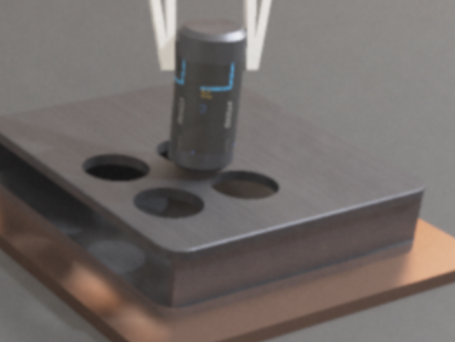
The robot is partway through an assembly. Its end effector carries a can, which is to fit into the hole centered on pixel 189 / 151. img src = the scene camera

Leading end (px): [200, 161]
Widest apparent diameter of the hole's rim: 67 px
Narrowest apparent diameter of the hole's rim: 26 px
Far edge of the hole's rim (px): [190, 138]
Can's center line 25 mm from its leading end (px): [206, 98]
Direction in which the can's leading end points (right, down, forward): [-0.03, 0.87, 0.50]
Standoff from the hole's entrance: 2.5 mm
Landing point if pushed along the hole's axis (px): [199, 168]
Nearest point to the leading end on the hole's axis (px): [190, 145]
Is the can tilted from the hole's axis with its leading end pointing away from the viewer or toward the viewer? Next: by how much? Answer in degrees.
2 degrees toward
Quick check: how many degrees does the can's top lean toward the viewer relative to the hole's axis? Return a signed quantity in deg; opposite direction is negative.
-2
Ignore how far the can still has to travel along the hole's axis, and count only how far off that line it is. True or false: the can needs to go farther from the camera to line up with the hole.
True
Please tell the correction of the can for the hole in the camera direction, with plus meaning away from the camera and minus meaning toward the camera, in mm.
+15.2 mm
